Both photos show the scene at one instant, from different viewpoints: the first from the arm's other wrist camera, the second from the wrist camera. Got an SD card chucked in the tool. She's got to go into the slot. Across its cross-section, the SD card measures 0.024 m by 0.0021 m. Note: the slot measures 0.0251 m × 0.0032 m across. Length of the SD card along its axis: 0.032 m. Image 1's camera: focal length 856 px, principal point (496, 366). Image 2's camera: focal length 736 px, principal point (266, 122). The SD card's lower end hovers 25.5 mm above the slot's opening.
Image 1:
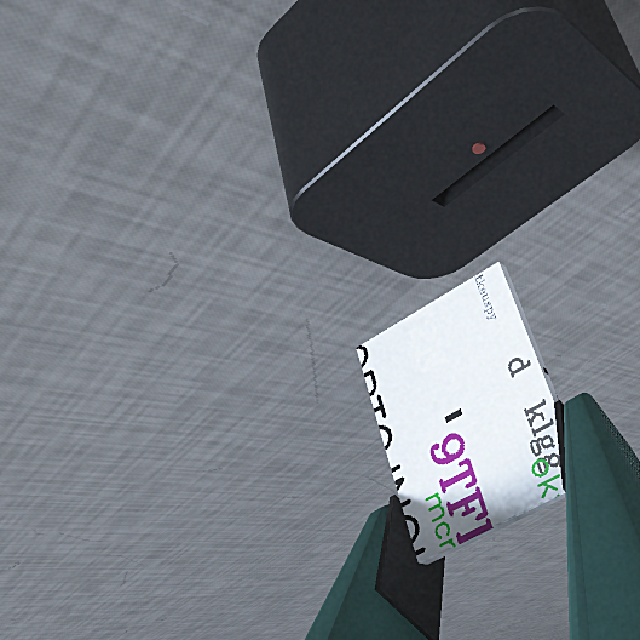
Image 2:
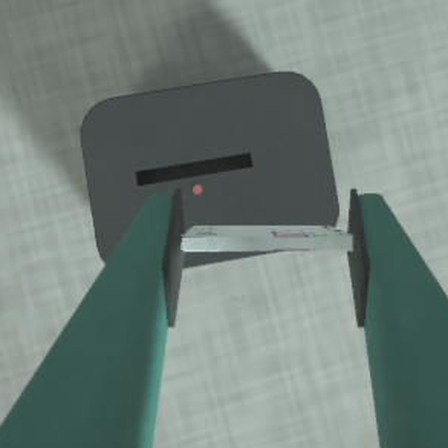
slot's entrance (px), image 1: (496, 158)
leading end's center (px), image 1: (428, 307)
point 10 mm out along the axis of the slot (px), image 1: (513, 208)
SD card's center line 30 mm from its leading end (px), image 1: (497, 510)
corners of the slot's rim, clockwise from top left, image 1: (431, 200), (553, 104), (565, 114), (444, 207)
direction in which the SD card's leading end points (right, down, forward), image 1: [-0.31, -0.85, 0.43]
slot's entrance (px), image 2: (194, 169)
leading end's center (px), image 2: (260, 231)
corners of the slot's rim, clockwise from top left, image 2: (135, 171), (250, 152), (252, 167), (137, 186)
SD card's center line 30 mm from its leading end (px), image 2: (266, 242)
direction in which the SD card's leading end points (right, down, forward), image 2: [-0.03, 0.09, 0.99]
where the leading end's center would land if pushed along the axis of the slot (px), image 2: (253, 222)
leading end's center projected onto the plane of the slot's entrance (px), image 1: (388, 165)

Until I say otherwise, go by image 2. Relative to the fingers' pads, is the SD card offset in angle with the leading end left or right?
left

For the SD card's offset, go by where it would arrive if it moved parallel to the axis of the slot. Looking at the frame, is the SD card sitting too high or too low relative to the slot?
Too low

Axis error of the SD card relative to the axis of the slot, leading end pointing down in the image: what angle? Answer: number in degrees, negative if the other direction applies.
+1

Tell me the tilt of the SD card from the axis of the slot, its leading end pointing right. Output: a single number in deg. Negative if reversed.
+2

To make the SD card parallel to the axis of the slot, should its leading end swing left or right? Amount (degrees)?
left, 2°

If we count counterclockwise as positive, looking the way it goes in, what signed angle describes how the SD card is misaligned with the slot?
-9°

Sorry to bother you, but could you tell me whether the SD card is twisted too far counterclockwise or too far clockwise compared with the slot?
Clockwise
